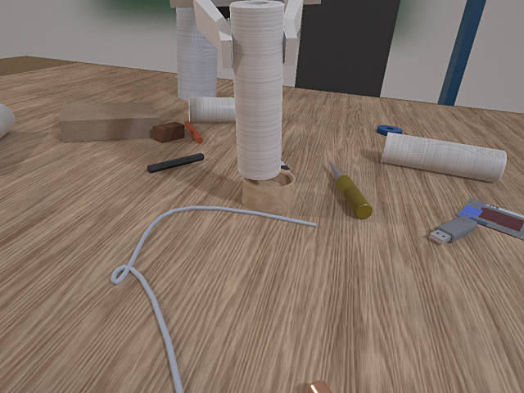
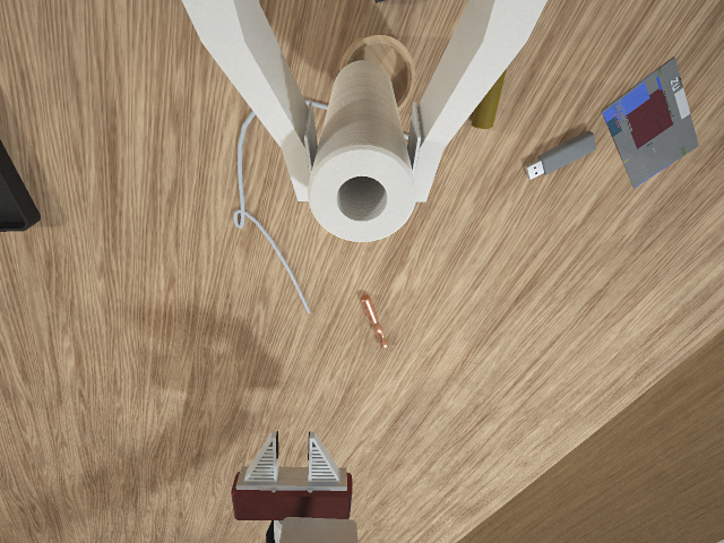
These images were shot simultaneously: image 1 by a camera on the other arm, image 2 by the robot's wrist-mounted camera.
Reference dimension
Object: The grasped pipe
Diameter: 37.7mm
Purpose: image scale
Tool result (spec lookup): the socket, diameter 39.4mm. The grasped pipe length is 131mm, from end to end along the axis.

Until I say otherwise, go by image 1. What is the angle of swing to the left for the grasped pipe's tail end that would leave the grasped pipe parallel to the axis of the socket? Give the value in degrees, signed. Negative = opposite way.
-4

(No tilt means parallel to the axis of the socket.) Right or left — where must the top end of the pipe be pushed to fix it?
It must be pushed to the right.

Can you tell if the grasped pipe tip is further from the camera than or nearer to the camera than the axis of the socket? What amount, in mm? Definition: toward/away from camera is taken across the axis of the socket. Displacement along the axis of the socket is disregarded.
nearer, 8.5 mm

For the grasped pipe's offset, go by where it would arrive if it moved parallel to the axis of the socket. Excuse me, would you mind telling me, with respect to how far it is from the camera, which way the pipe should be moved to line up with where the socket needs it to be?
Farther from the camera

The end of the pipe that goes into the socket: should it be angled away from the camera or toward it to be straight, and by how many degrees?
Toward the camera, 7°

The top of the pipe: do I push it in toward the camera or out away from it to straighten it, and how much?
Out away from the camera, 7 degrees
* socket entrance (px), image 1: [269, 176]
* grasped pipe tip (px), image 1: [259, 169]
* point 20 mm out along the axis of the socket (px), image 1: [271, 156]
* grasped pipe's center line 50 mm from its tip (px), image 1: [258, 115]
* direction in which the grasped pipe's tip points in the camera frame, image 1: [0.01, 0.83, 0.55]
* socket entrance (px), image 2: [378, 80]
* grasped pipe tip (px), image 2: [362, 94]
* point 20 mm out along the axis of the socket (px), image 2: [382, 84]
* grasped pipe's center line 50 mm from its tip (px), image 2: [362, 121]
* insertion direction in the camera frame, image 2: [-0.08, -0.57, 0.82]
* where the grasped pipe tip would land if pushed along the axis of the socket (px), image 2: [361, 92]
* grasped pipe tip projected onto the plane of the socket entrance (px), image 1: [258, 179]
